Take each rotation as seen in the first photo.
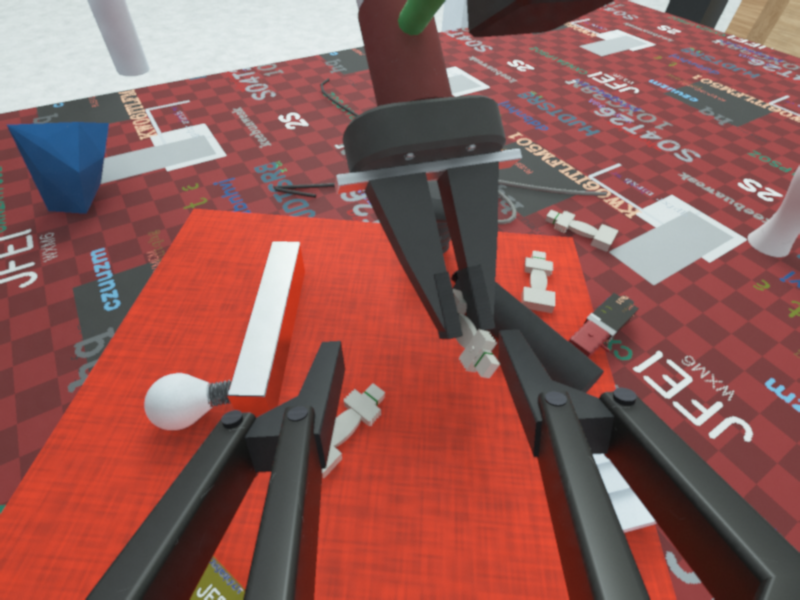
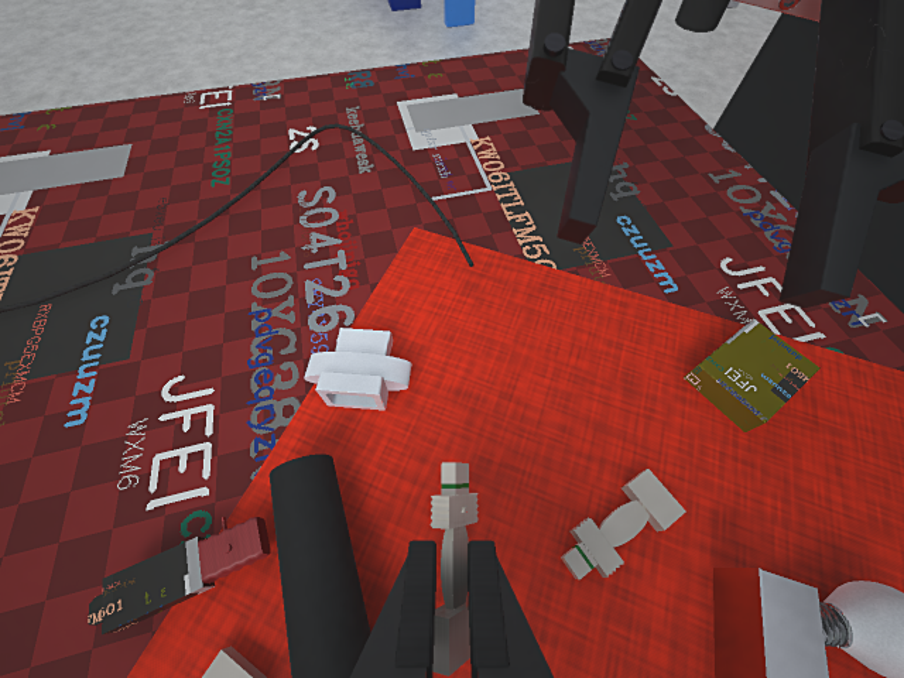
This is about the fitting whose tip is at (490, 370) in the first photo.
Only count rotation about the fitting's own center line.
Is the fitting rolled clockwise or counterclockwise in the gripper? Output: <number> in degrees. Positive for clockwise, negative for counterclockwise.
+30
